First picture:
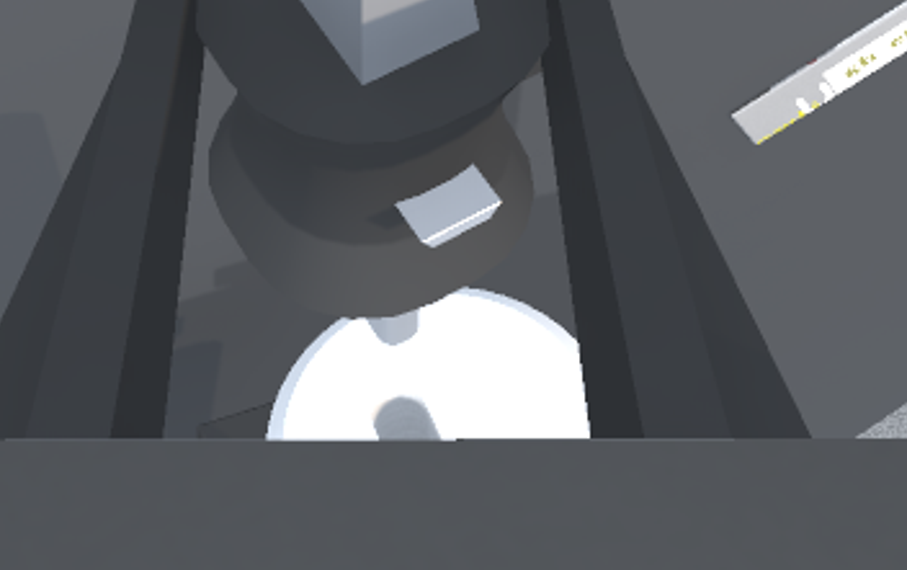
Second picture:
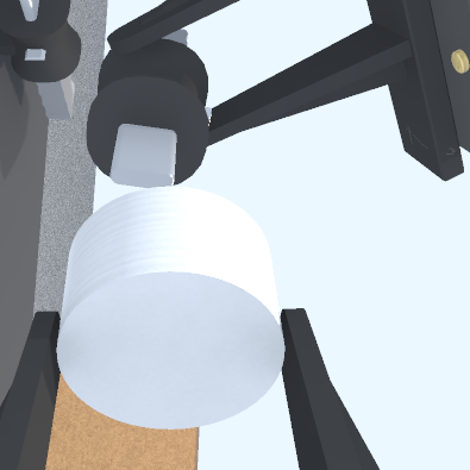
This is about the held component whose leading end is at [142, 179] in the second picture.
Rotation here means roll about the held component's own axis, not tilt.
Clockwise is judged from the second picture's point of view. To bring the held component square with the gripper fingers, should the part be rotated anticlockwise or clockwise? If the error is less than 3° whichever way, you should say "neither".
Anticlockwise
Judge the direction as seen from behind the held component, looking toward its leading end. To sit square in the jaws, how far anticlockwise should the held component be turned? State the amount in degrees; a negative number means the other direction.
-30
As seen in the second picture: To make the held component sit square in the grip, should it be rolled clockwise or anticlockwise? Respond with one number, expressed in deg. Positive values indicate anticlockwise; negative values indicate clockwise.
30
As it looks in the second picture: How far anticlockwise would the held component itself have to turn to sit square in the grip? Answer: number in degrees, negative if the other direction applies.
30
